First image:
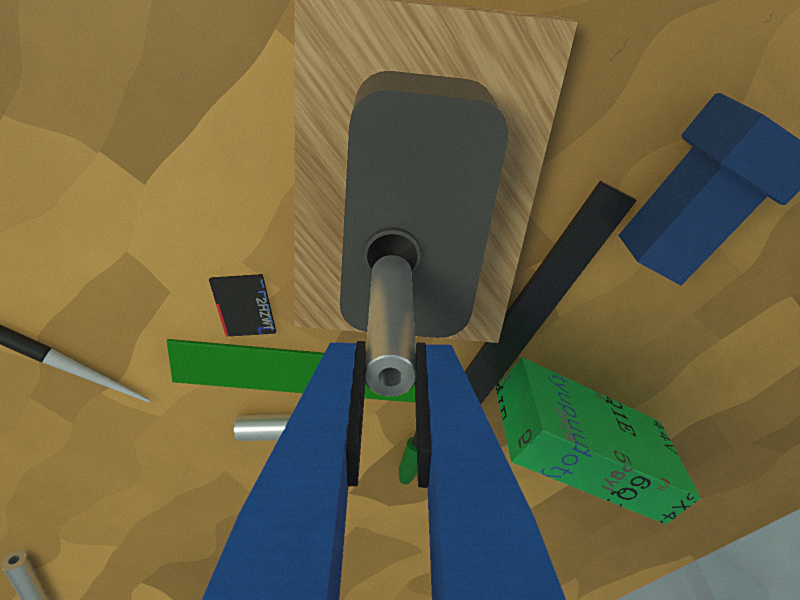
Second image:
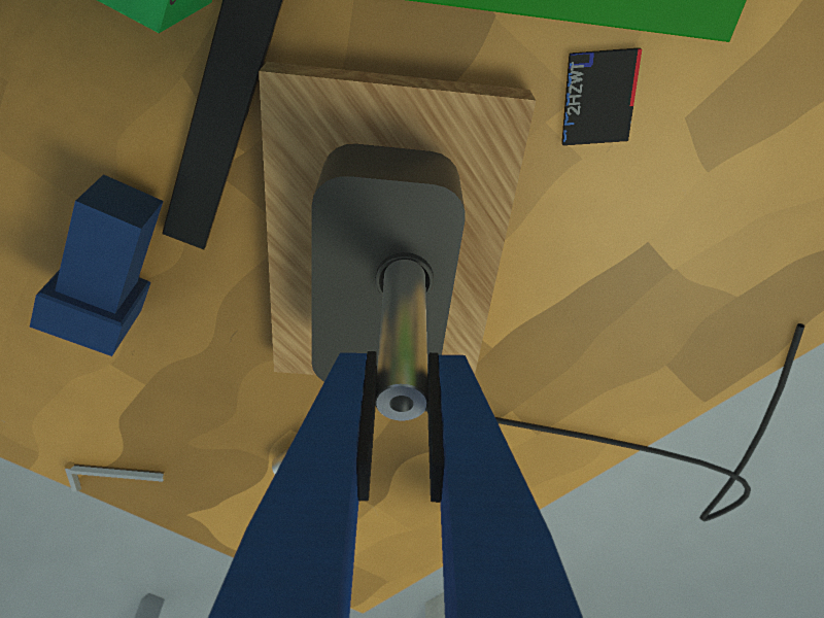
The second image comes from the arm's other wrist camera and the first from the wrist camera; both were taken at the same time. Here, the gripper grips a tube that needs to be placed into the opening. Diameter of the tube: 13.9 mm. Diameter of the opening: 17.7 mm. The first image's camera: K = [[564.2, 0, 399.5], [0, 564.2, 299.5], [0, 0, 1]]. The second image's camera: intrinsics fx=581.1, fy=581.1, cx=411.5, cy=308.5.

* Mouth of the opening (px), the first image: (392, 256)
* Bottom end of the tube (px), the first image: (391, 273)
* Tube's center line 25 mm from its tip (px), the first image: (391, 311)
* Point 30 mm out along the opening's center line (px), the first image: (391, 304)
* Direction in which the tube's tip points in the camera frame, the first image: [-0.01, -0.52, 0.86]
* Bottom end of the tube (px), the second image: (404, 276)
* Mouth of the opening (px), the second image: (404, 282)
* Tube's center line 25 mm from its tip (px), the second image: (403, 324)
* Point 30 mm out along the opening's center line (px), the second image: (403, 336)
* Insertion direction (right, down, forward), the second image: [0.00, -0.59, 0.81]
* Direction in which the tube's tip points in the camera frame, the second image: [0.00, -0.62, 0.79]
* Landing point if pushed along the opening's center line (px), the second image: (404, 271)
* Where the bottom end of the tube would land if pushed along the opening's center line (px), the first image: (391, 268)

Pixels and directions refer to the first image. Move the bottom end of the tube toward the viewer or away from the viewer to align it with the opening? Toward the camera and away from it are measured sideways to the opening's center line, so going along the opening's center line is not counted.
Toward

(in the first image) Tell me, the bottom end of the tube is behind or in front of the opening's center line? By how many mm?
Behind, 4.5 mm

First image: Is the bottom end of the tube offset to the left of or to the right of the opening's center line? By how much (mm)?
0.0 mm

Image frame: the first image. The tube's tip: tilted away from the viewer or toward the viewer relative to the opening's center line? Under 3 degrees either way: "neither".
neither

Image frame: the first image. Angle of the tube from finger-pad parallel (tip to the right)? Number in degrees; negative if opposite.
0
